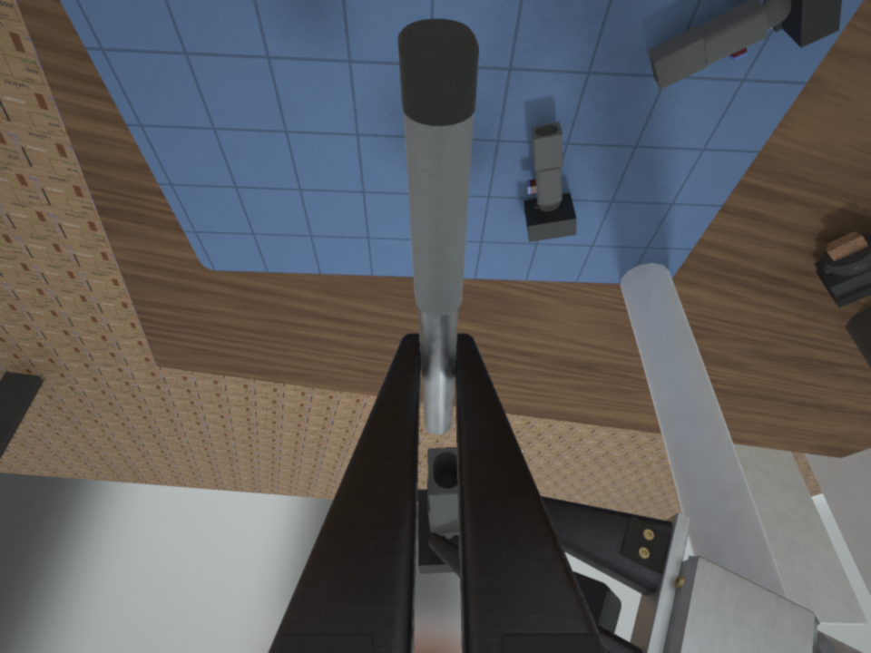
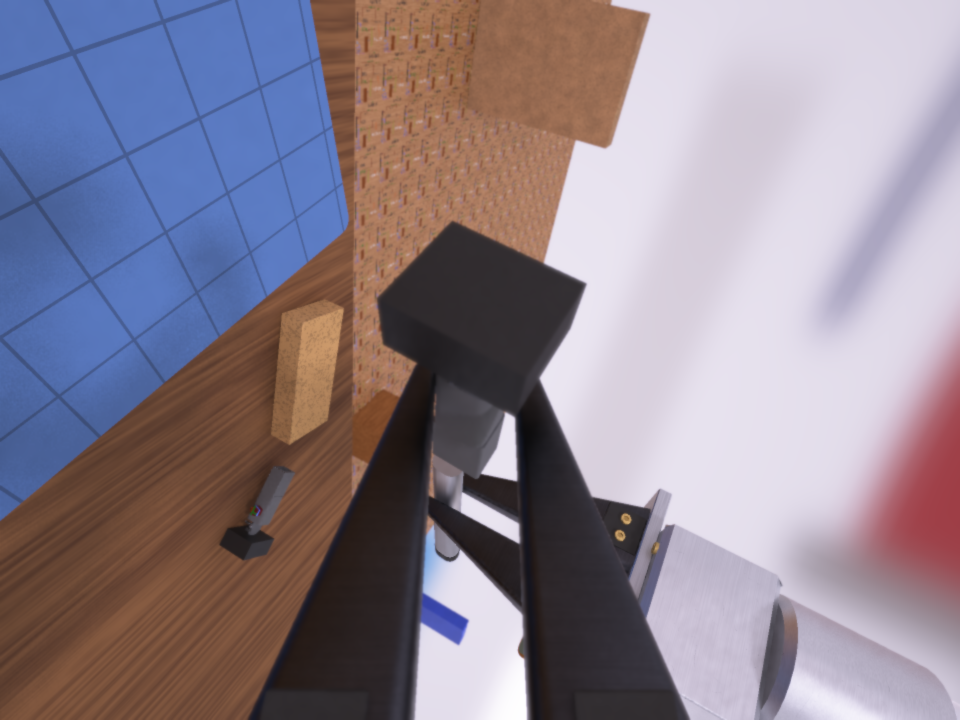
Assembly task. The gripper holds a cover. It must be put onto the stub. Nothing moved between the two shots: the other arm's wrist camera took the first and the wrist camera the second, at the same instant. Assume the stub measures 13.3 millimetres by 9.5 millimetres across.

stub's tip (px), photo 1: (437, 416)
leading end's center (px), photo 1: (447, 469)
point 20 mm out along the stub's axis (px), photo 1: (437, 440)
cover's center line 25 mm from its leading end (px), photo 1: (447, 493)
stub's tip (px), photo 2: (448, 463)
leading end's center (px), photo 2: (465, 449)
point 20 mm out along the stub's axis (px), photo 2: (448, 439)
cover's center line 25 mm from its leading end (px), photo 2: (469, 416)
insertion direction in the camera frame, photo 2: [-0.06, 0.59, 0.80]
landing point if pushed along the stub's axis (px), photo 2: (462, 480)
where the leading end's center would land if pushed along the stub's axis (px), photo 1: (448, 440)

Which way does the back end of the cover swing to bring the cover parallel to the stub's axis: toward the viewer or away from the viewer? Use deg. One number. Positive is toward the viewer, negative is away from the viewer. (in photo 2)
-2

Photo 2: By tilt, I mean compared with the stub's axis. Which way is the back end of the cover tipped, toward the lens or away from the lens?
Toward the lens

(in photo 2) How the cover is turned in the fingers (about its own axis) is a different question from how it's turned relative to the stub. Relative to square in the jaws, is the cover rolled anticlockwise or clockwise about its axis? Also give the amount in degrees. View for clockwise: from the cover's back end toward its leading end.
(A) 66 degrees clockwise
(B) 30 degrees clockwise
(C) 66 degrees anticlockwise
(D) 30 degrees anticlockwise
B

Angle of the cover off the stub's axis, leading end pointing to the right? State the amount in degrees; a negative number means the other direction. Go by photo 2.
-1

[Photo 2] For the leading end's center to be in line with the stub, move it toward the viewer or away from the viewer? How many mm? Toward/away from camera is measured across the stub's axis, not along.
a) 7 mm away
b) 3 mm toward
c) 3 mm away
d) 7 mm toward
a

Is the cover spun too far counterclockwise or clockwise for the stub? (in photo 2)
Counterclockwise

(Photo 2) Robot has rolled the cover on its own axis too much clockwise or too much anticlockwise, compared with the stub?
anticlockwise
